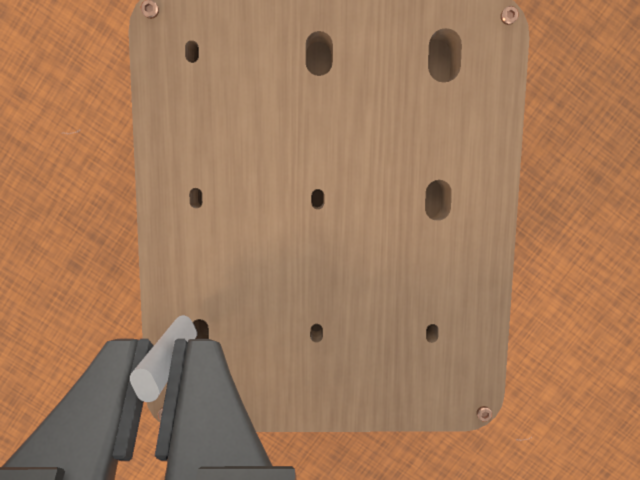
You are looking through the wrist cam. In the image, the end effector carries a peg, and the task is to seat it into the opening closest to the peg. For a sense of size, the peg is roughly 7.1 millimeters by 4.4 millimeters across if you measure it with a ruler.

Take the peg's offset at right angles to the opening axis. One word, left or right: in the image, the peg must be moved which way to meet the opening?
right
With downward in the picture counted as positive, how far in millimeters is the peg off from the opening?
-2.8 mm
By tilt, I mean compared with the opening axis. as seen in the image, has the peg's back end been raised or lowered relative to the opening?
it's been lowered.
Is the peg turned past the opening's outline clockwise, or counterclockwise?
counterclockwise
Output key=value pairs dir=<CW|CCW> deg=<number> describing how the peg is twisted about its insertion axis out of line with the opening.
dir=CCW deg=21
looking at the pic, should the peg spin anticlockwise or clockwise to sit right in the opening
clockwise
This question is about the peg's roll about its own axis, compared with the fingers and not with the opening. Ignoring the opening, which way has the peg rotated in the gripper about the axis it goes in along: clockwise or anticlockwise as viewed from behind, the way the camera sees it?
anticlockwise
